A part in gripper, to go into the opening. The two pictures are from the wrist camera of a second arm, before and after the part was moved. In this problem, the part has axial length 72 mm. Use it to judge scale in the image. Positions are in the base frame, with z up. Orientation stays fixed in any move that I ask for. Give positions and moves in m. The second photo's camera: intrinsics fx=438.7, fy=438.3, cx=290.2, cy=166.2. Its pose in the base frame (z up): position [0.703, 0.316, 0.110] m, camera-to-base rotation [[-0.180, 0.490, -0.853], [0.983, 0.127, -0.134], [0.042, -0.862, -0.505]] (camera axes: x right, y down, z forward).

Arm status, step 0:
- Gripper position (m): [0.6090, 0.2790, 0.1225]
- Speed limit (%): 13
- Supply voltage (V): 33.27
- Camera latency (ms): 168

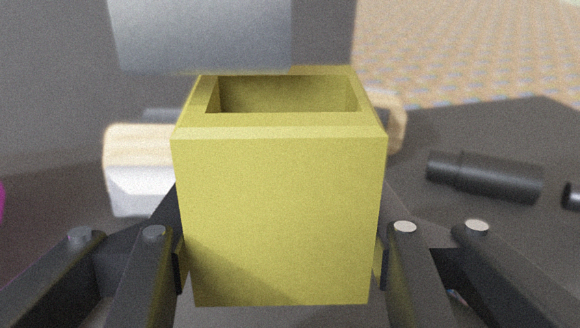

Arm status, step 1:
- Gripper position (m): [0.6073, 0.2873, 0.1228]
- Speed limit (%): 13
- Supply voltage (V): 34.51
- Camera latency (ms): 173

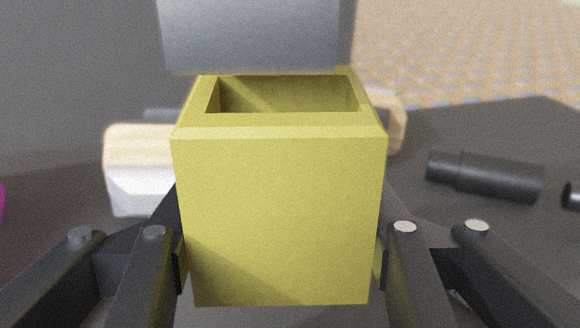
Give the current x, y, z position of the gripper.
[0.6073, 0.2873, 0.1228]

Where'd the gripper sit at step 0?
[0.6090, 0.2790, 0.1225]

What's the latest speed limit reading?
13%

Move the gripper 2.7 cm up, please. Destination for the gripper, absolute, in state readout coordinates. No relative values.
[0.6073, 0.2873, 0.1498]

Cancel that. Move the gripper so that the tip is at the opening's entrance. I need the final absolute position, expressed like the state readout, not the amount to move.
[0.6045, 0.2933, 0.1148]
